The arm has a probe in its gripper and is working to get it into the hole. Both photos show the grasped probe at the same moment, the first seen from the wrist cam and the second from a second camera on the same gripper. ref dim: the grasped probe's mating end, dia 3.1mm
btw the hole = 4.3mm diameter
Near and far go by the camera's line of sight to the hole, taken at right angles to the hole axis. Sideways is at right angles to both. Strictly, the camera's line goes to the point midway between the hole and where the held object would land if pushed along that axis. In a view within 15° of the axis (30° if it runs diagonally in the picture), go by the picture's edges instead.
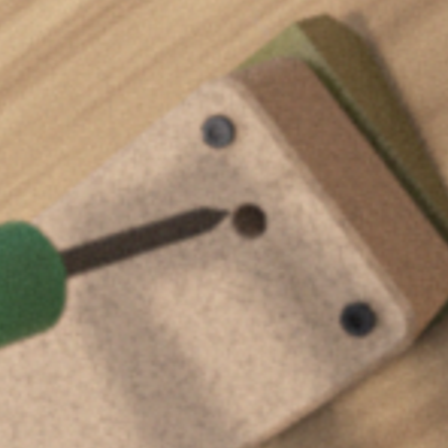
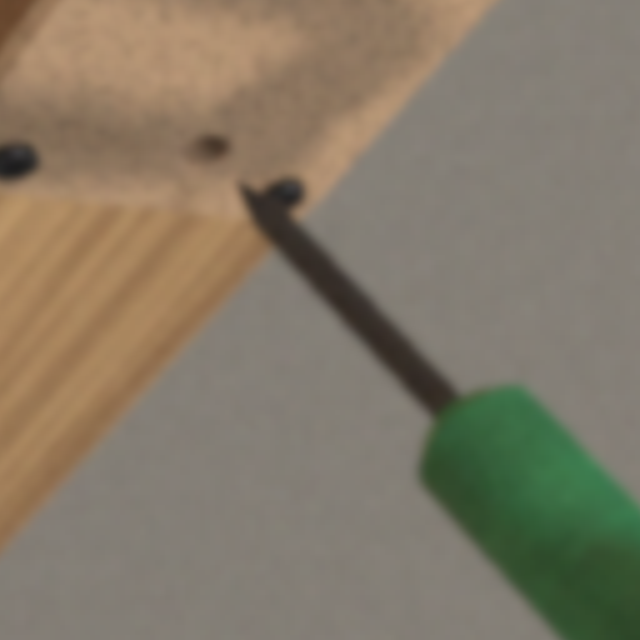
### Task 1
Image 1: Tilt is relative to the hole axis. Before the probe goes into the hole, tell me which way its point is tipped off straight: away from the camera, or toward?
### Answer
Toward

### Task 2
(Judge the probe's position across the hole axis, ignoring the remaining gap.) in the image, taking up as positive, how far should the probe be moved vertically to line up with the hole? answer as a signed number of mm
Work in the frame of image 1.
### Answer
-2 mm

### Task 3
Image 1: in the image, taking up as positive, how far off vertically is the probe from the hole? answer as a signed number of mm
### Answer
+2 mm
